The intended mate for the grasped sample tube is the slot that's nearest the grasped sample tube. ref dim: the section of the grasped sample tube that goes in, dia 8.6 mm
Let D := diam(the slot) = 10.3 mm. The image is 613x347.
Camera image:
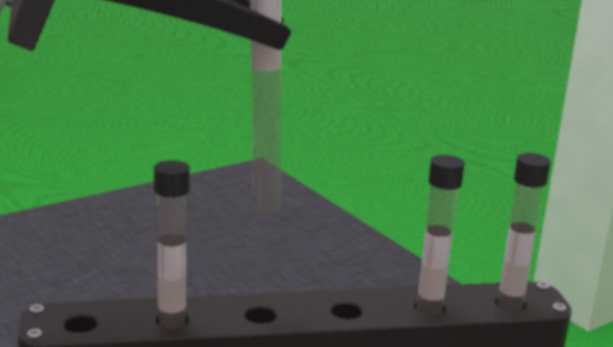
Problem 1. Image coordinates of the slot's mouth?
(260, 314)

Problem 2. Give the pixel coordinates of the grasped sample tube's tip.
(267, 208)

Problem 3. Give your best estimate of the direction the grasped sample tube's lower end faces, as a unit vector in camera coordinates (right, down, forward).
[-0.01, 0.88, 0.47]

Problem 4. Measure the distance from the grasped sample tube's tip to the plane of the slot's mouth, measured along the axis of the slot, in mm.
36.4 mm

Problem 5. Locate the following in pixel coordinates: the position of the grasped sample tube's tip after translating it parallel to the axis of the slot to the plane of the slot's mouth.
(263, 308)

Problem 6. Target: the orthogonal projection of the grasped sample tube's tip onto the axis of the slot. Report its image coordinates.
(264, 213)

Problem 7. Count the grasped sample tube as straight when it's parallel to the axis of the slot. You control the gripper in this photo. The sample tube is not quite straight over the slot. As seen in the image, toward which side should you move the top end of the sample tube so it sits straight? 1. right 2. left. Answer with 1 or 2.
1

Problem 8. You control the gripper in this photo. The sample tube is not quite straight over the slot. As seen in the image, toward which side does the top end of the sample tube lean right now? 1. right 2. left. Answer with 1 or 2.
2

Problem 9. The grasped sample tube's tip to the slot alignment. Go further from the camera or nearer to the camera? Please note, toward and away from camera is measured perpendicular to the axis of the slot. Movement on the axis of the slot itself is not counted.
Nearer

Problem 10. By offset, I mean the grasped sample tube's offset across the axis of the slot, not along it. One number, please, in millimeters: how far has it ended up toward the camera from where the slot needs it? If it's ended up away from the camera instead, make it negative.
-3.6 mm

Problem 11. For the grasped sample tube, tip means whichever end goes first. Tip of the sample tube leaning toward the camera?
No
